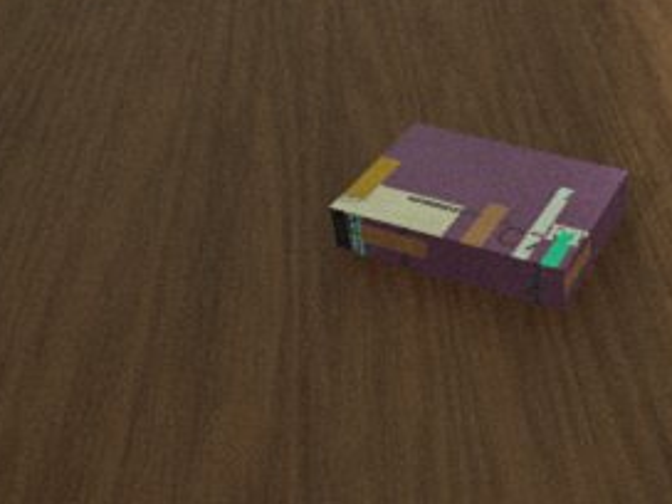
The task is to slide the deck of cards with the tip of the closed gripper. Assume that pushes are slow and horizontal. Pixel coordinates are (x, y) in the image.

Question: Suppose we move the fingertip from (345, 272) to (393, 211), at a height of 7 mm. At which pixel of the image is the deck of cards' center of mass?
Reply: (483, 209)

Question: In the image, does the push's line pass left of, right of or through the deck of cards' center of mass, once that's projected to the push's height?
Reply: Left of it

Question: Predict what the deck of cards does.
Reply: It slides, and turns clockwise by about 25° (seen from above).
